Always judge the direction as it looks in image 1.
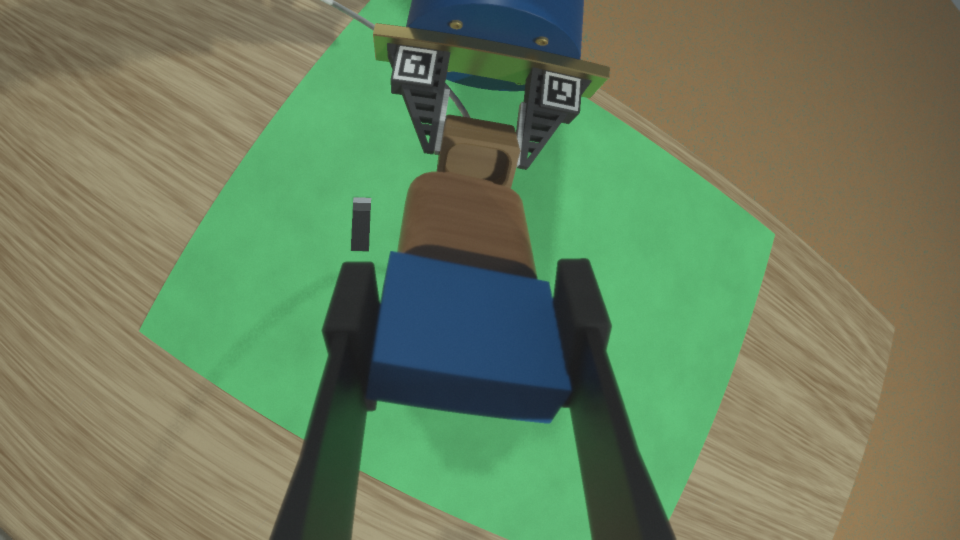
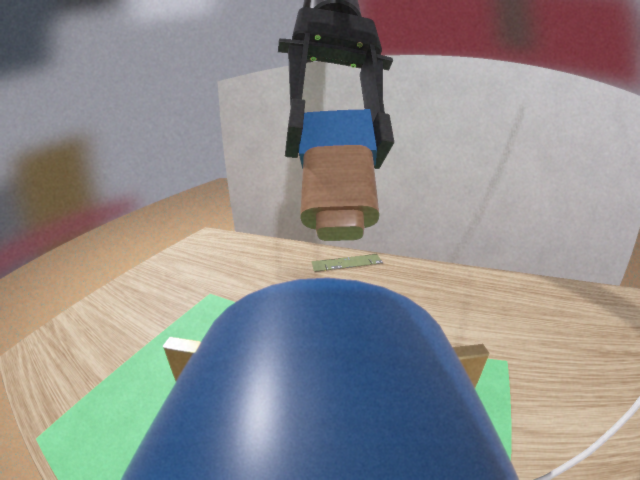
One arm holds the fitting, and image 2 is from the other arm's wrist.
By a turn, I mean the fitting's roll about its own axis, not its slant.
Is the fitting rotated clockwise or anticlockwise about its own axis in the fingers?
clockwise
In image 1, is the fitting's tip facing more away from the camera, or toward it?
away
